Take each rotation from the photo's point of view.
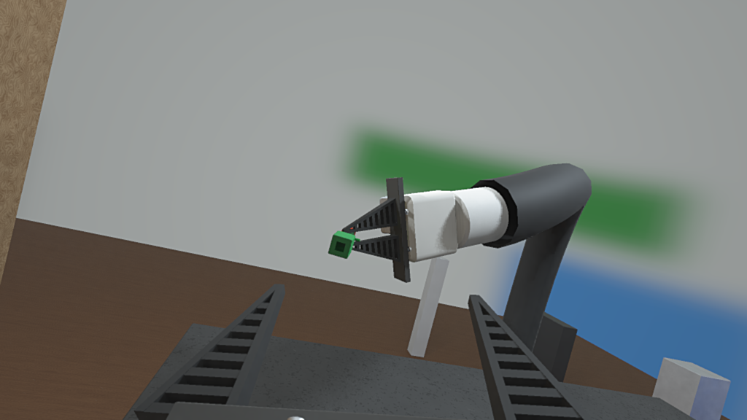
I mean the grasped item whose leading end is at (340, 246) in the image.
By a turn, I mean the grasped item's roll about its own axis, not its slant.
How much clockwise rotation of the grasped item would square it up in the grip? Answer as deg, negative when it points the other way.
-21
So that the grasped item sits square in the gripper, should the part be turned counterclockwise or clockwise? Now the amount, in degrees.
counterclockwise, 21°
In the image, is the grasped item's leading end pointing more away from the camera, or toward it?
toward
